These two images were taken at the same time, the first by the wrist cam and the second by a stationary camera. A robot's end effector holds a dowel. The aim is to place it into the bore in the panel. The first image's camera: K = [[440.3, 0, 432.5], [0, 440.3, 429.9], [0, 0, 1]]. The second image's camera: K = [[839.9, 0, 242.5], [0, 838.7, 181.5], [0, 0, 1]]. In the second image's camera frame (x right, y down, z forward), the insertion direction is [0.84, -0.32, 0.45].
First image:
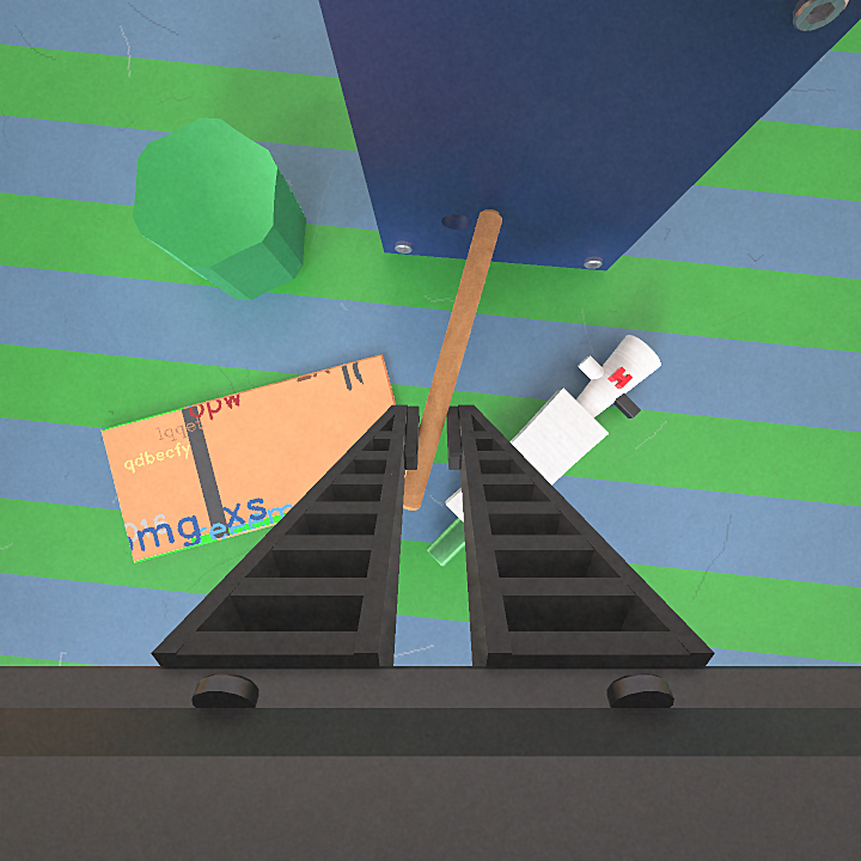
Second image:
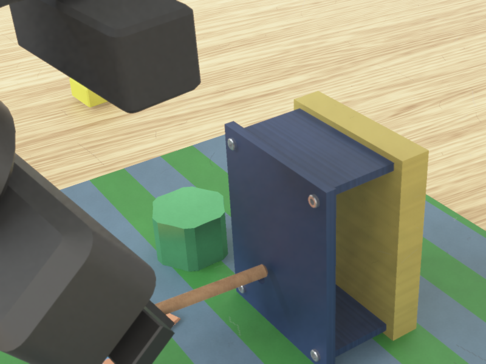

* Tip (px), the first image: [492, 213]
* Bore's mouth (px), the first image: [456, 222]
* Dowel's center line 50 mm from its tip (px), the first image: [424, 451]
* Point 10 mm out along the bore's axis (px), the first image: [452, 267]
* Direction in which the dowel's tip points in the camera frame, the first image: [0.27, -0.96, -0.07]
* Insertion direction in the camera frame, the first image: [0.08, -1.00, 0.03]
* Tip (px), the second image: [265, 269]
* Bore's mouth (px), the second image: [259, 275]
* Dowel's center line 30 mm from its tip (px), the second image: [188, 298]
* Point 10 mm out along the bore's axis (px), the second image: [237, 286]
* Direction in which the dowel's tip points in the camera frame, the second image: [0.92, -0.32, 0.25]
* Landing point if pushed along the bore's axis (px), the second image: [269, 268]
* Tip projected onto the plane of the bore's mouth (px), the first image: [492, 205]
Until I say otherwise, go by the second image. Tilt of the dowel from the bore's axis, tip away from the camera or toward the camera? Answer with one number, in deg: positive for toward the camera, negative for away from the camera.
12
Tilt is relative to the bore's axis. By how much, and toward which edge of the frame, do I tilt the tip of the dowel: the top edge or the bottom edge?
3° toward the top edge
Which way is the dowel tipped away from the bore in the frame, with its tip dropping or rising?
dropping
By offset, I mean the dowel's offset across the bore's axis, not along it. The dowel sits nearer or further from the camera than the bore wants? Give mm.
Nearer, 10.3 mm.
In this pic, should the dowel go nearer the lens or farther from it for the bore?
Farther
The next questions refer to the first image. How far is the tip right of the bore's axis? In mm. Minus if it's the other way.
7.2
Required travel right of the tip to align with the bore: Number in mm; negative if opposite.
-7.2
